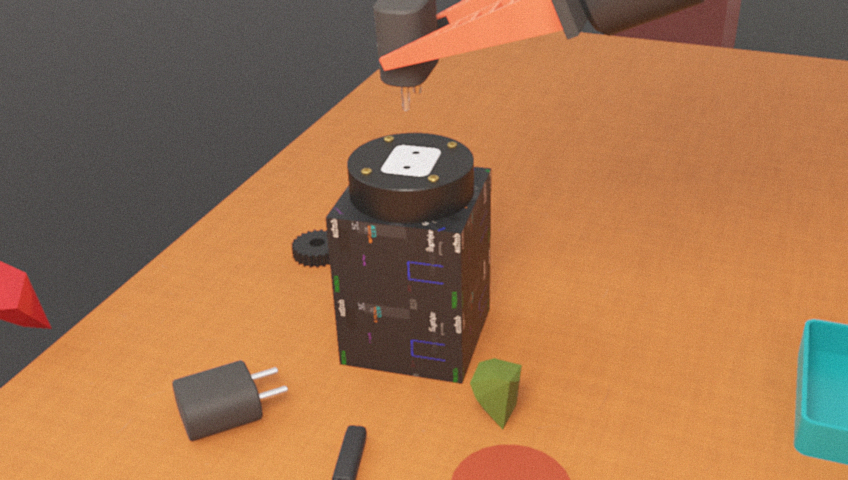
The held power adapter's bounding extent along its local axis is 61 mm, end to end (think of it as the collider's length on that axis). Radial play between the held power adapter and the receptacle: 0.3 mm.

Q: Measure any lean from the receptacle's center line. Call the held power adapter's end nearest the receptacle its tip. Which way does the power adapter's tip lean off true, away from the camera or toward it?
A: Away
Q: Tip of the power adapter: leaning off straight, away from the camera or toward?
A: Away
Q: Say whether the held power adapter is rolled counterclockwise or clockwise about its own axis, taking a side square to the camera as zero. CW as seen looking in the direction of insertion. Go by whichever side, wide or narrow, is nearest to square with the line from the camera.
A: clockwise
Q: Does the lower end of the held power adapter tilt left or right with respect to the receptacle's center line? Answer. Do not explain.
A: right
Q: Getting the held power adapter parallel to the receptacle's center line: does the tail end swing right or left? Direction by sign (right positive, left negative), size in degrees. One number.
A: +2
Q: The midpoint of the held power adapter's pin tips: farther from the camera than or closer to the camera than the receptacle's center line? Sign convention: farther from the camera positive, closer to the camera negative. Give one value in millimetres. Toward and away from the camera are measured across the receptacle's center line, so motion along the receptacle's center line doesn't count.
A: -4
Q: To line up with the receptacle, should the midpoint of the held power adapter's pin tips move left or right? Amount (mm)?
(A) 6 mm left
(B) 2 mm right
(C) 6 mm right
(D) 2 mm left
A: D
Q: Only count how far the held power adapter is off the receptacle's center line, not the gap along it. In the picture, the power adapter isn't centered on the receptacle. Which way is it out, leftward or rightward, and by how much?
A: Rightward, 2 mm
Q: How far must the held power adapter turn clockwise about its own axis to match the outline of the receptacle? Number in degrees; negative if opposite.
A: -3
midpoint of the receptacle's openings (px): [411, 160]
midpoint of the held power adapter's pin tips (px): [412, 100]
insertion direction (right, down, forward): [0.03, 0.85, 0.53]
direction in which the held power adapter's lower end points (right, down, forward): [0.06, 0.79, 0.60]
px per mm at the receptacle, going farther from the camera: 0.8
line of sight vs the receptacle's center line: 63 degrees
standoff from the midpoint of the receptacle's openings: 39 mm
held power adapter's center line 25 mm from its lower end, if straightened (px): [410, 57]
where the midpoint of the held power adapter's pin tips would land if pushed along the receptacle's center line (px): [414, 163]
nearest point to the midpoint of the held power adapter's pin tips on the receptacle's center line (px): [409, 98]
